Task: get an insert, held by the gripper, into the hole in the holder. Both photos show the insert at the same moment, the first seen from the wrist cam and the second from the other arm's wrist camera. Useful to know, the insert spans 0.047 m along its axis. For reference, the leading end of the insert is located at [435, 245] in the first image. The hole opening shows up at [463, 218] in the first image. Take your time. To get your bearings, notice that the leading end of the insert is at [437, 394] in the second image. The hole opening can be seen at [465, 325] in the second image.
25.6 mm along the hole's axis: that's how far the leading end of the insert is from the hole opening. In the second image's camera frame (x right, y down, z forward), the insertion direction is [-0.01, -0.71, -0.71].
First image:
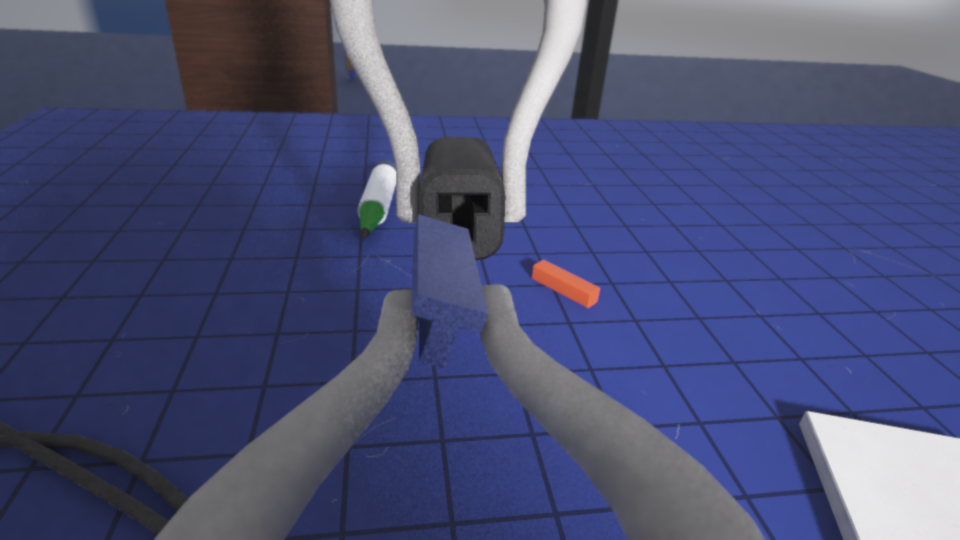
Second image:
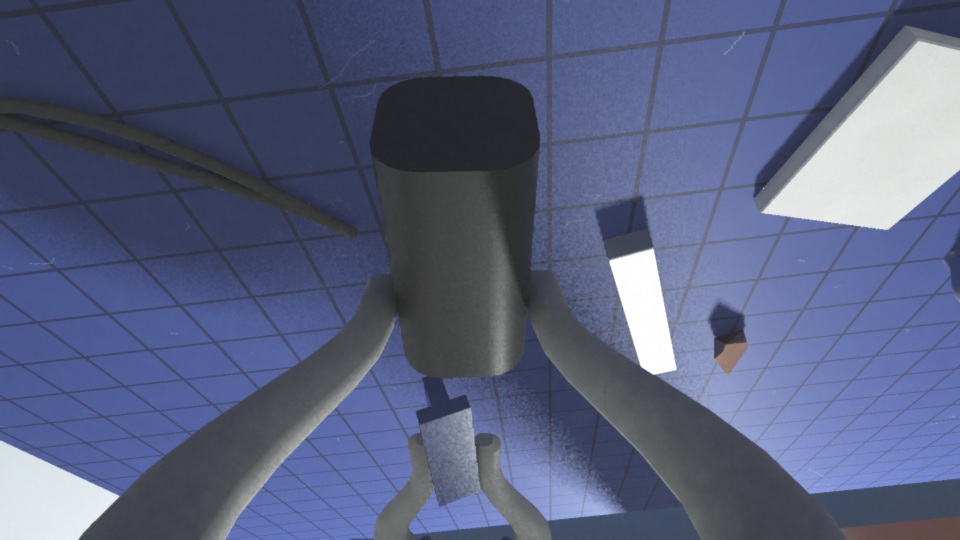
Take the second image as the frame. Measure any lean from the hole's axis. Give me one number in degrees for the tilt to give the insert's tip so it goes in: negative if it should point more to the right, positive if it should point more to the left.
-2°
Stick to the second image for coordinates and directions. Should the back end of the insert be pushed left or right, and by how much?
Left, 2°
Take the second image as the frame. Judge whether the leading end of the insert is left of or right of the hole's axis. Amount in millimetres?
8 mm left
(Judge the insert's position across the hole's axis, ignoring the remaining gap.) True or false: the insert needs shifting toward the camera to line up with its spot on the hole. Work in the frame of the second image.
False
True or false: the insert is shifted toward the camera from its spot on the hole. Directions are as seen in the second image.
True
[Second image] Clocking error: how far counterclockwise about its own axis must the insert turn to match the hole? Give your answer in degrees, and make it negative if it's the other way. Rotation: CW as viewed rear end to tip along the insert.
+18
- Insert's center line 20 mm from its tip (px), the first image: [438, 275]
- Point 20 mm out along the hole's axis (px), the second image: [467, 376]
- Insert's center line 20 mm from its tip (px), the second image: [445, 435]
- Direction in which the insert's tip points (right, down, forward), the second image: [-0.05, -0.71, -0.70]
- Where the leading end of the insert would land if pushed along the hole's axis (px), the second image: [430, 331]
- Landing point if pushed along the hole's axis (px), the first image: [437, 214]
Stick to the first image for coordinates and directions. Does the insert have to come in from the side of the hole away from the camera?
No
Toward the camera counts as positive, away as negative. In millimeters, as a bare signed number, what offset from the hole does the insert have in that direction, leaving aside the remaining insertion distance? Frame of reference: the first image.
2
